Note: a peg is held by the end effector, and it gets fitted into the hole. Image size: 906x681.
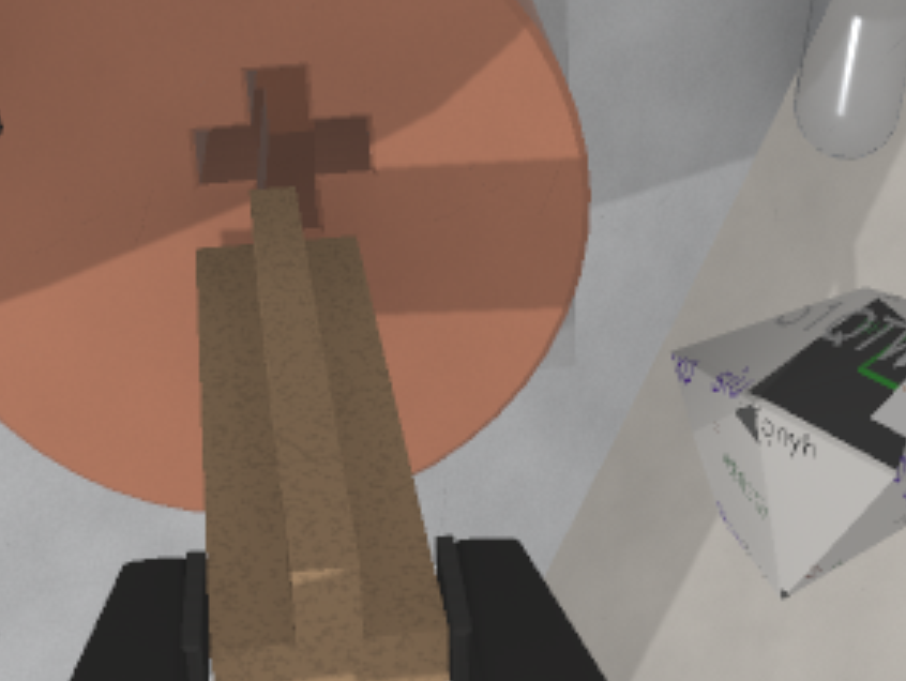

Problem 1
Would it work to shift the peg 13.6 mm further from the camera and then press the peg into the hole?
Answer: No. That move goes the wrong way. Swing the peg's tail end 4° to the left, pivoting on its tip. Move the peg 13.6 mm nearer to the camera. Then guide it straight in.
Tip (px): (277, 262)
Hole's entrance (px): (282, 152)
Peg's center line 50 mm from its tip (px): (303, 455)
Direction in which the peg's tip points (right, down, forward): [-0.08, -0.50, 0.86]
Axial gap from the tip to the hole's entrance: 4.7 mm
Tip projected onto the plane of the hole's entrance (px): (278, 248)
